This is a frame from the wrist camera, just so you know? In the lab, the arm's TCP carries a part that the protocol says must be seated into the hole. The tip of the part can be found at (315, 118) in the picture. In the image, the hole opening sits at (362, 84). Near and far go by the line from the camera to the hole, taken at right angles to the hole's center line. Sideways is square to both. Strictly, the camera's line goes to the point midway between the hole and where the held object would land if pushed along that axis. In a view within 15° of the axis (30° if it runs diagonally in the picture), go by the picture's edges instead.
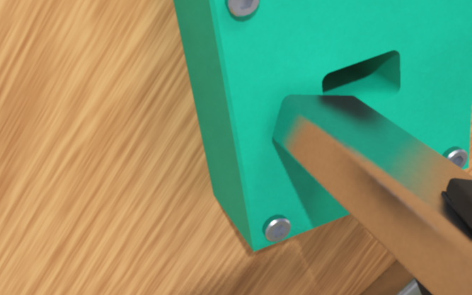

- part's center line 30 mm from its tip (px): (421, 204)
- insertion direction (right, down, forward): [-0.26, -0.41, 0.87]
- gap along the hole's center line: 2.6 mm
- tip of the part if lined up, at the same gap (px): (370, 90)
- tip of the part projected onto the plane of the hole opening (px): (308, 113)

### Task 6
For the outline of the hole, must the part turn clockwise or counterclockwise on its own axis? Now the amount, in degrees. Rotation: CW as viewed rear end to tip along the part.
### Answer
counterclockwise, 22 deg

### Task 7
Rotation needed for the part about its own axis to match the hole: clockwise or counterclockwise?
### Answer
counterclockwise

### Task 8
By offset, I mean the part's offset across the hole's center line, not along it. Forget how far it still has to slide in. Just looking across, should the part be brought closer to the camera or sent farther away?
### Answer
farther away

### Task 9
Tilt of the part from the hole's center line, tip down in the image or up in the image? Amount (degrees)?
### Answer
0 deg

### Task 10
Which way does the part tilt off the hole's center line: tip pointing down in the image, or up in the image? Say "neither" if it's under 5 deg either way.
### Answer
neither

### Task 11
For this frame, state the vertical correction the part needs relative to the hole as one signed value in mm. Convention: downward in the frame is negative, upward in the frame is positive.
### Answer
+10.6 mm
